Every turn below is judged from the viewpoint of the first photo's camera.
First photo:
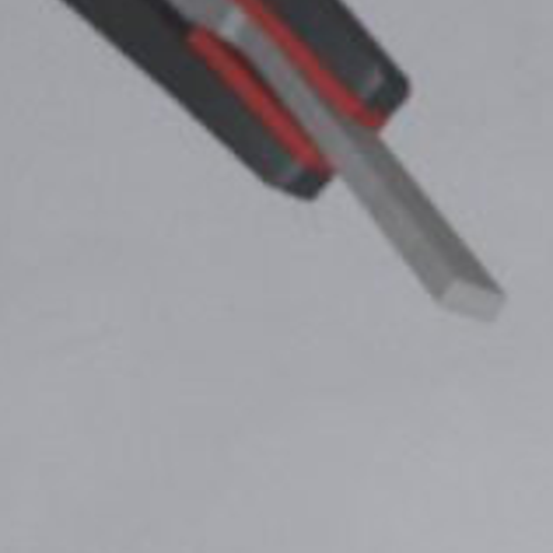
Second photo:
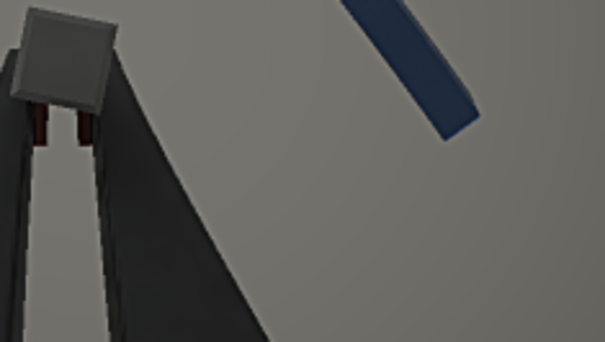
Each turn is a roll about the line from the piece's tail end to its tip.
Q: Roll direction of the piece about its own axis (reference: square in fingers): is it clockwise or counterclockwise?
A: counterclockwise
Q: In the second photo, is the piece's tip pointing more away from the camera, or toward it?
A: away
